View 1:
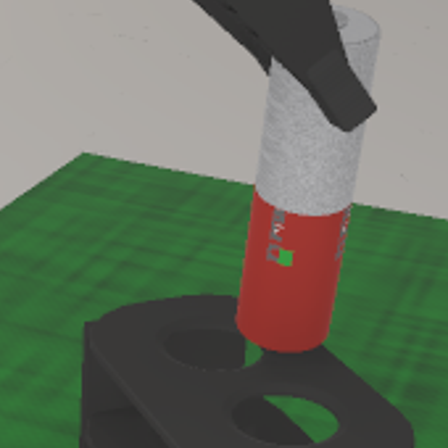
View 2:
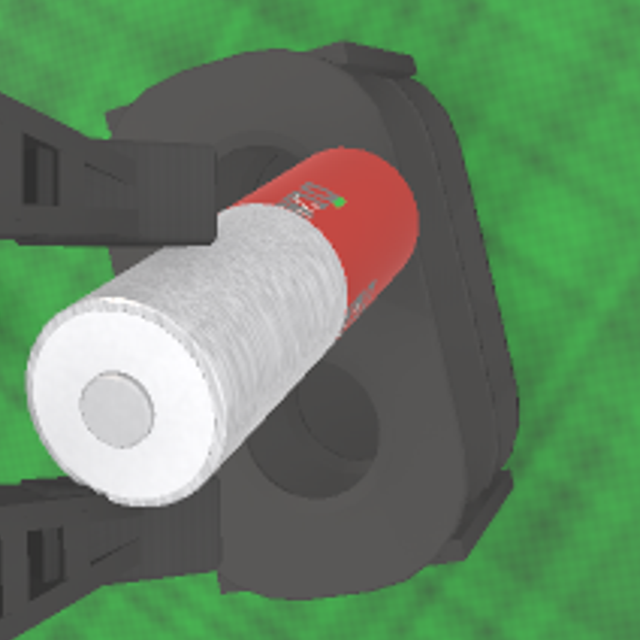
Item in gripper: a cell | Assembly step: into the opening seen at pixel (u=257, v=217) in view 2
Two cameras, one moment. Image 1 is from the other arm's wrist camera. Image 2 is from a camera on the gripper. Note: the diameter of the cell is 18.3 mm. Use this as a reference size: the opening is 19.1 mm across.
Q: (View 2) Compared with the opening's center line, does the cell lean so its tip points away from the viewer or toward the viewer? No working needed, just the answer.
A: Toward
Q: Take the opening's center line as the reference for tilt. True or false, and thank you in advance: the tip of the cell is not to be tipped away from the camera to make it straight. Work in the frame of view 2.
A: False
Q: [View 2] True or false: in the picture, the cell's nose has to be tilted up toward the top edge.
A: False
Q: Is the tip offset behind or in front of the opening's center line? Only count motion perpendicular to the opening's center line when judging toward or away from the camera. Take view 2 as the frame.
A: In front
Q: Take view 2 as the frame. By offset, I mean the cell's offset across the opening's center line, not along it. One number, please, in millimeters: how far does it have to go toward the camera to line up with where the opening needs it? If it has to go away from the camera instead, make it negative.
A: -13.3 mm
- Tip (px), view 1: x=282, y=325
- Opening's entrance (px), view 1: x=214, y=342
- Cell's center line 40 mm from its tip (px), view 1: x=310, y=148
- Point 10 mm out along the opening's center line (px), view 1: x=217, y=296
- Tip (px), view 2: x=348, y=218
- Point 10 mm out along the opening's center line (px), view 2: x=228, y=222
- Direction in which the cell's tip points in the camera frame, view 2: [0.36, -0.25, 0.90]
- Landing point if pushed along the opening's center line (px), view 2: x=355, y=217
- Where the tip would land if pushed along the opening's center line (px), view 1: x=281, y=339
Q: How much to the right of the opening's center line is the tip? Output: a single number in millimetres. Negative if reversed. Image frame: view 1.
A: 12.9
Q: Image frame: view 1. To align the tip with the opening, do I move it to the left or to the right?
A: Left
